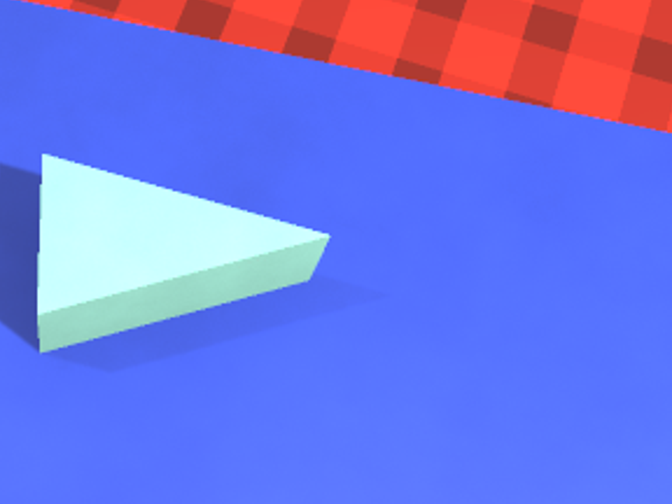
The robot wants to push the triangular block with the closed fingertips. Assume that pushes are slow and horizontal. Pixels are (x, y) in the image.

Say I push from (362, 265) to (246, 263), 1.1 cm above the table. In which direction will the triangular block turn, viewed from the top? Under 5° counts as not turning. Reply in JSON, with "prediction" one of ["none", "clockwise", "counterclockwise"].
{"prediction": "none"}

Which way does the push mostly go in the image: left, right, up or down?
left
